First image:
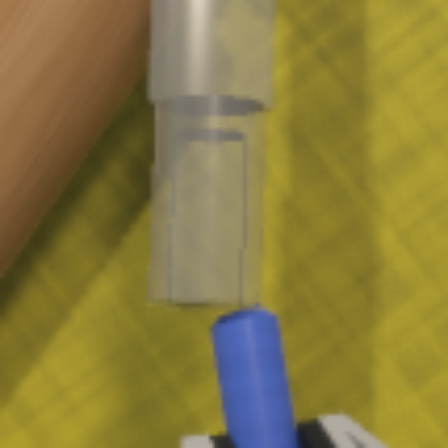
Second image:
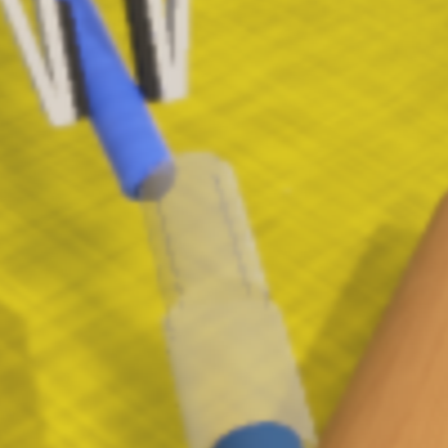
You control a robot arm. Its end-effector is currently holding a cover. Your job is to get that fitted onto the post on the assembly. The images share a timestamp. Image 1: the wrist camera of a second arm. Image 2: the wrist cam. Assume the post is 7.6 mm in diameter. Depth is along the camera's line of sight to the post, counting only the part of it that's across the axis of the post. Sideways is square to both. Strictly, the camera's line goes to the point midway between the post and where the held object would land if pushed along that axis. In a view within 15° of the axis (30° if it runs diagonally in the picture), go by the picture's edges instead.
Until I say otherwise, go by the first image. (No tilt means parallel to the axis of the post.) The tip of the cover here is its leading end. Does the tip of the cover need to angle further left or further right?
Further right
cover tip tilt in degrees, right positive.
-11
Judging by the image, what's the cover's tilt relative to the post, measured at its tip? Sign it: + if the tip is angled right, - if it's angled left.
-11°
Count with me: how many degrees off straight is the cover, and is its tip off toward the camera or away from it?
4 degrees, away from the camera.
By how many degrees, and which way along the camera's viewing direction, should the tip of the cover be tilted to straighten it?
4° toward the camera
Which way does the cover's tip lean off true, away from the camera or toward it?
Away
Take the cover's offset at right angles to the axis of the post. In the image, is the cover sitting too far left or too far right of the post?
Left
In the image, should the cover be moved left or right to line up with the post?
Right
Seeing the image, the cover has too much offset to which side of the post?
The left
